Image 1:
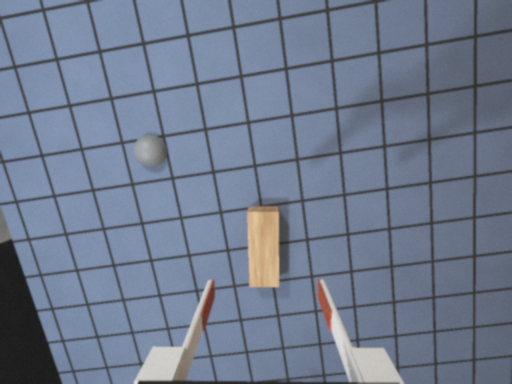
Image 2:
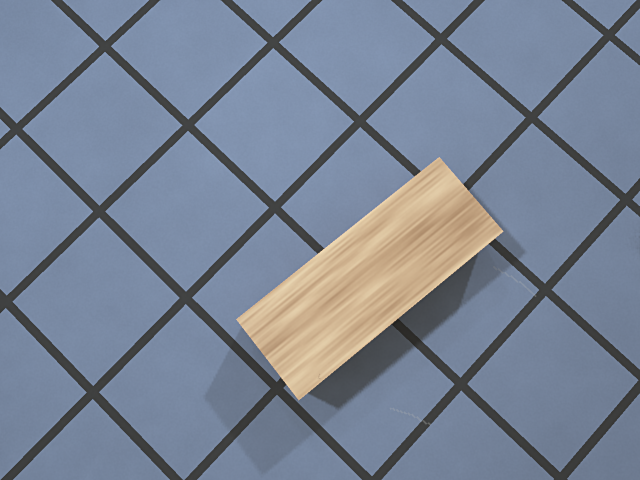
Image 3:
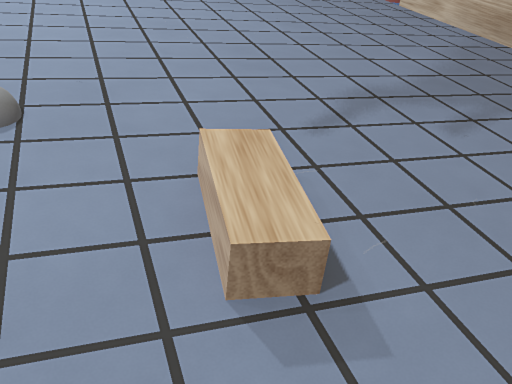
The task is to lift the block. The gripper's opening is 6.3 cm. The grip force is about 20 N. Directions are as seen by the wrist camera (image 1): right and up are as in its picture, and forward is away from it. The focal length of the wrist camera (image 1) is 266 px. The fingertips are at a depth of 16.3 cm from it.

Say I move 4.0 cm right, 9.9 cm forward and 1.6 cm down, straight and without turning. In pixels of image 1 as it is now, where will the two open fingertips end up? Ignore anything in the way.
(270, 268) and (334, 268)

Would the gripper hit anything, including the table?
No

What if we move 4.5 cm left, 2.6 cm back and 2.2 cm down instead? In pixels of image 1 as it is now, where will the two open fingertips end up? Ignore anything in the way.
(120, 349) and (242, 349)

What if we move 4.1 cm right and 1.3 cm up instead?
(281, 267) and (385, 266)

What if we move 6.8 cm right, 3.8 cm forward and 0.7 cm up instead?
(312, 260) and (396, 260)

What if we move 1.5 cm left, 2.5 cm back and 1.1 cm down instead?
(178, 325) and (299, 326)

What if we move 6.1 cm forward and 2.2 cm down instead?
(225, 287) and (300, 287)

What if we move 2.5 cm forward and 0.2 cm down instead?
(220, 278) and (309, 277)

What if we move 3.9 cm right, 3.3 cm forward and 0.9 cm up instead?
(274, 259) and (360, 259)

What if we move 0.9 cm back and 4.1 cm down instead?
(212, 363) and (321, 364)
